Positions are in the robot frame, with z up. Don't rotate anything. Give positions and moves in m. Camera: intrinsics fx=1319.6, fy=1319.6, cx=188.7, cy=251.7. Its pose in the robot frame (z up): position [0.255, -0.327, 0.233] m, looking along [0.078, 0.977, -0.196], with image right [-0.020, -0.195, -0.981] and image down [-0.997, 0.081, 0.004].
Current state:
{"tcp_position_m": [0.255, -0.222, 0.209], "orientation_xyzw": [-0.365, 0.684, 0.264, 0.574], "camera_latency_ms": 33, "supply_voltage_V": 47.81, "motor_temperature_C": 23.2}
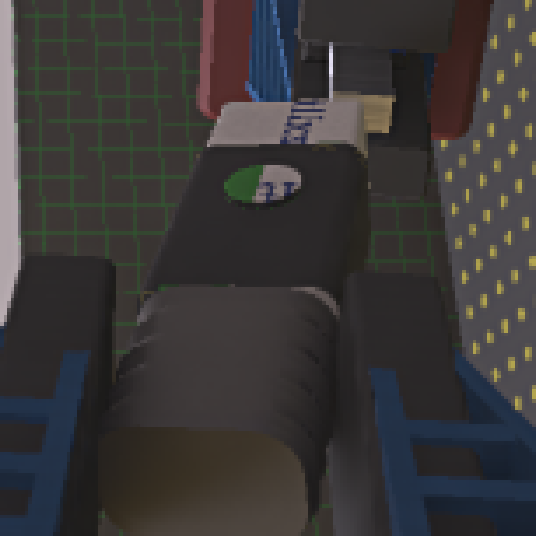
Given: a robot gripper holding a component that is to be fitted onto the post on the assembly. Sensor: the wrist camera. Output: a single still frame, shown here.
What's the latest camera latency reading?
33 ms
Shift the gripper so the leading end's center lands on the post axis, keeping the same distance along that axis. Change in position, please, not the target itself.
[-0.001, -0.002, -0.006]
